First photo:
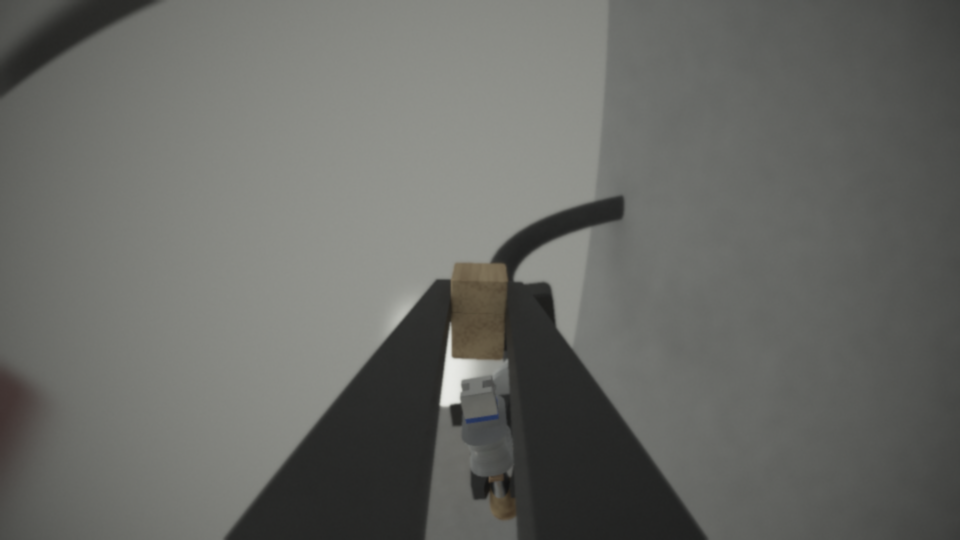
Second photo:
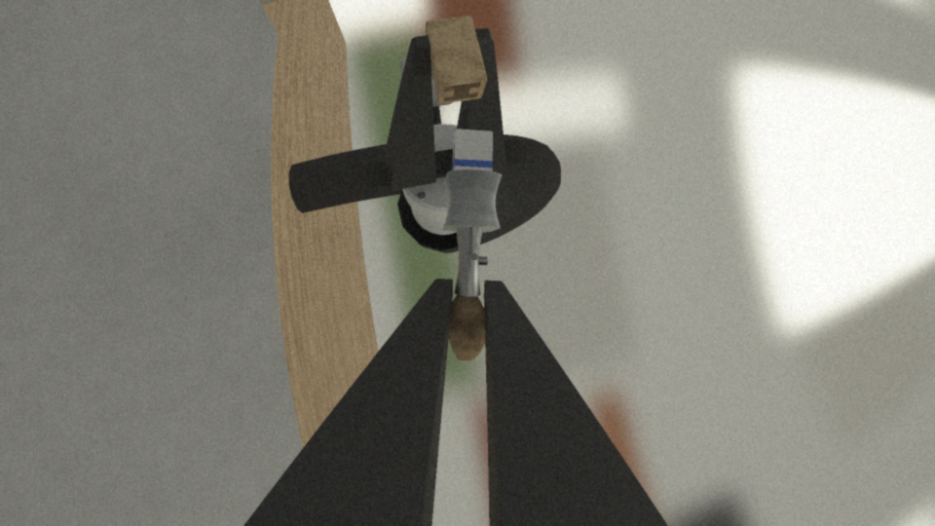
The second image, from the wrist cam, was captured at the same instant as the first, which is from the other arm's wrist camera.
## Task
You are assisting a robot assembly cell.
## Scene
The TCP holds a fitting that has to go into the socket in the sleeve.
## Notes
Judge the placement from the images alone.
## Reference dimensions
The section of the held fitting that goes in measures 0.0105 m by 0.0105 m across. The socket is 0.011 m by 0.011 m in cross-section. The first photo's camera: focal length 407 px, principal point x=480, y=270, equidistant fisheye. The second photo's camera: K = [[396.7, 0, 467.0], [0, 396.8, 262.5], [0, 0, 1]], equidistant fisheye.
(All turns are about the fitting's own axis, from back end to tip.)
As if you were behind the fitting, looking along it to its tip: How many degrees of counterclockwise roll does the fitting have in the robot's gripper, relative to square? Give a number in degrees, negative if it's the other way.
-6
